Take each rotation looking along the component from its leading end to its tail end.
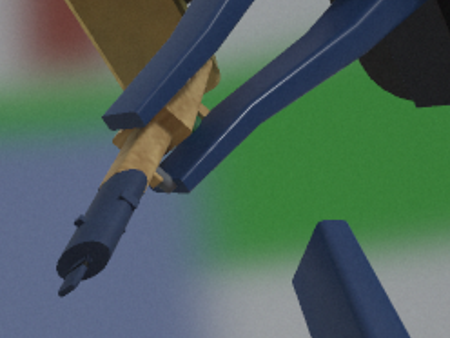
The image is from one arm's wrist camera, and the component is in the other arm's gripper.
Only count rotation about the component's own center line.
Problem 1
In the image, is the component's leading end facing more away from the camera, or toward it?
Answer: toward
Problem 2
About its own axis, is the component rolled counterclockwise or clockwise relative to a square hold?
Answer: counterclockwise
